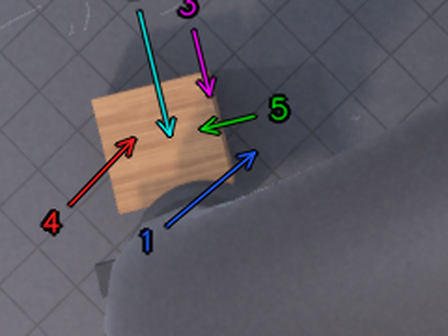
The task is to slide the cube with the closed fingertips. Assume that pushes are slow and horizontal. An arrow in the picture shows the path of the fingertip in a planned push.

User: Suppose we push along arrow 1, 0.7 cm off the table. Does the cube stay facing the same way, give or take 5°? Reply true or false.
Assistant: false
